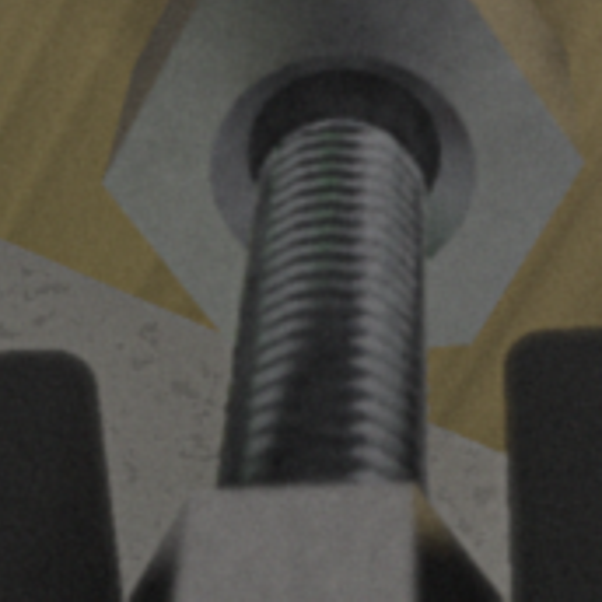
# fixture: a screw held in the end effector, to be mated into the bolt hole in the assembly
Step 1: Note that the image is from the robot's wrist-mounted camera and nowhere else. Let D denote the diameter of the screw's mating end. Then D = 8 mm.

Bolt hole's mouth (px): (342,172)
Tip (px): (340,190)
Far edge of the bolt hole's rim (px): (337,257)
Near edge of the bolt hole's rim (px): (348,85)
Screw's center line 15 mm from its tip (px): (328,393)
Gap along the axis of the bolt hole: 2.6 mm
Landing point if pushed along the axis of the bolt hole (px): (342,161)
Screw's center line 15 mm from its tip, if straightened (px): (328,393)
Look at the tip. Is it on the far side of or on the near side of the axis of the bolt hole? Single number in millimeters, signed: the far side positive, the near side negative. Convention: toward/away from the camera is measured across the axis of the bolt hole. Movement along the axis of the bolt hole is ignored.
-0.6
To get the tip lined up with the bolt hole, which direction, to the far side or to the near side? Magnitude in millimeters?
Far side, 0.6 mm
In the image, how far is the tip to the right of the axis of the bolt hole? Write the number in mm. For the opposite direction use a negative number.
-0.1
